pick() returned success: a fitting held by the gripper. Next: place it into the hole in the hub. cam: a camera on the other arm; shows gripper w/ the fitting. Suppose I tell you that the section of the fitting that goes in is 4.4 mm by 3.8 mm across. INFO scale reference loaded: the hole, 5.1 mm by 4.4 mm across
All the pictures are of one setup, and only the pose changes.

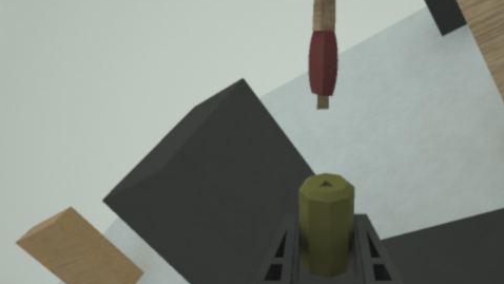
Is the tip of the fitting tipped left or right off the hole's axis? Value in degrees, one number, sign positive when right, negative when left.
-2
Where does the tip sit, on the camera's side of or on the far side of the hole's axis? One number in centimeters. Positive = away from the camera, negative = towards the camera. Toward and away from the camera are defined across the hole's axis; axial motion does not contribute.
0.49
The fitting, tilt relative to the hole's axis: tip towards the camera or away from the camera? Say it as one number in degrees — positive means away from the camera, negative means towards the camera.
-9
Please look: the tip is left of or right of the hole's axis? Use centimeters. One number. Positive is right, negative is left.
-0.19
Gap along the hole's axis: 2.66 cm

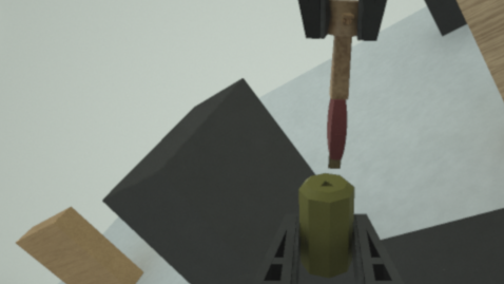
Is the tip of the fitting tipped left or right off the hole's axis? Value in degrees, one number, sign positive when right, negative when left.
-3
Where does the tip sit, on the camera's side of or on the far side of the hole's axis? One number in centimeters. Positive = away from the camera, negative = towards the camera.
-0.04
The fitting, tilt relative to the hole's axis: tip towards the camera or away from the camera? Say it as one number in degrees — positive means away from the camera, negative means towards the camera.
0
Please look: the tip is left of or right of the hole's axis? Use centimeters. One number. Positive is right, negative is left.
0.25
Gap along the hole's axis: 0.69 cm

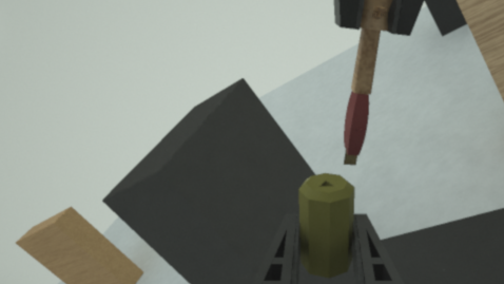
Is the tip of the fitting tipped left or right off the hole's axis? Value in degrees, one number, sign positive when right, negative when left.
-7
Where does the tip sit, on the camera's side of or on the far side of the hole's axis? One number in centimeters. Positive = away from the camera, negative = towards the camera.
-0.13
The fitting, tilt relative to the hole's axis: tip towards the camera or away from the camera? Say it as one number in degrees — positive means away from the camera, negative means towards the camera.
-2
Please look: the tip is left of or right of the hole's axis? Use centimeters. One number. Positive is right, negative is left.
0.77
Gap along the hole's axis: 0.89 cm

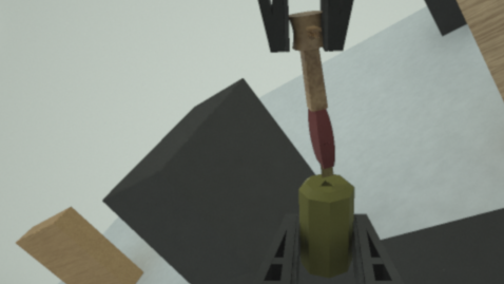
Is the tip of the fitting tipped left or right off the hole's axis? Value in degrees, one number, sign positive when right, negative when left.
7
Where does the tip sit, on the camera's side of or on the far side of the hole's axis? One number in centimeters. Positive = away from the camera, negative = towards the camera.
-0.01
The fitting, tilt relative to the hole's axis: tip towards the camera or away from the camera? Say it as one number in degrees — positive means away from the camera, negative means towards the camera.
1
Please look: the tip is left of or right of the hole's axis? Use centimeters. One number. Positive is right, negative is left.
0.00
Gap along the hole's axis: 0.36 cm

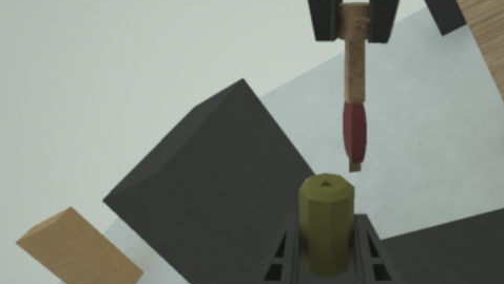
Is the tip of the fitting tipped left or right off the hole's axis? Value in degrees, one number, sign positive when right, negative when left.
2
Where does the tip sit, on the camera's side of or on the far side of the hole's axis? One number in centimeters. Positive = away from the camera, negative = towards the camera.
-0.06
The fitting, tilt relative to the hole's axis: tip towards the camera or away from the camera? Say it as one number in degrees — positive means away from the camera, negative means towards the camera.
0
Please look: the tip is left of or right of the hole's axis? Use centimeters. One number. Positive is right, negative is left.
0.96
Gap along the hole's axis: 0.59 cm

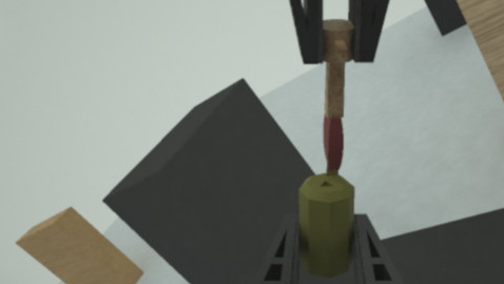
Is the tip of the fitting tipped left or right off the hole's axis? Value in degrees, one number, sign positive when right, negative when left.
-1
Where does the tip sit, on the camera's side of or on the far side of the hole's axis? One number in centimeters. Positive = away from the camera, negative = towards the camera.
0.56
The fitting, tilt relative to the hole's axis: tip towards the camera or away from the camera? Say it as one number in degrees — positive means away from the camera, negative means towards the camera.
10
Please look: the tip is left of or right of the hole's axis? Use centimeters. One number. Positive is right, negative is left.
0.18
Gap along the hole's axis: 0.13 cm

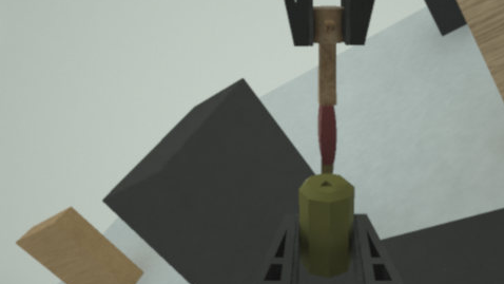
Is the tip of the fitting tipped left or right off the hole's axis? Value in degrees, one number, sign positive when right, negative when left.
0
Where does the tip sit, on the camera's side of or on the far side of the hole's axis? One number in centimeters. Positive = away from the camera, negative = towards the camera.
0.00
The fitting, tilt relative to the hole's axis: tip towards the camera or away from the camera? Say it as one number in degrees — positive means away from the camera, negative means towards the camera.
0
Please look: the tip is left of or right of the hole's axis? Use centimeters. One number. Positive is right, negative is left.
0.00
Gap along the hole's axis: 0.48 cm

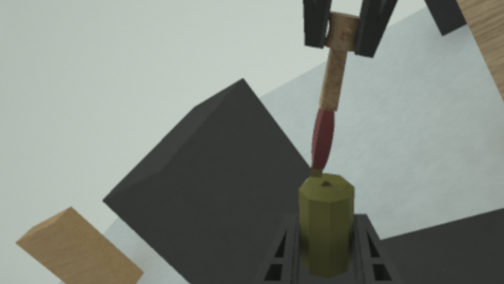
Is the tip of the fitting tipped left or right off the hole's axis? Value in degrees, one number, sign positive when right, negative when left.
-10
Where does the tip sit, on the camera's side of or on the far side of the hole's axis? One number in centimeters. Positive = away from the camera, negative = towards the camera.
-0.03
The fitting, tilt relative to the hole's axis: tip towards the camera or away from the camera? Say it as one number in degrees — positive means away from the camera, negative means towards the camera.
-1
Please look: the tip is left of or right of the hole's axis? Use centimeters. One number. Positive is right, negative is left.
-0.41
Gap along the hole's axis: 0.35 cm
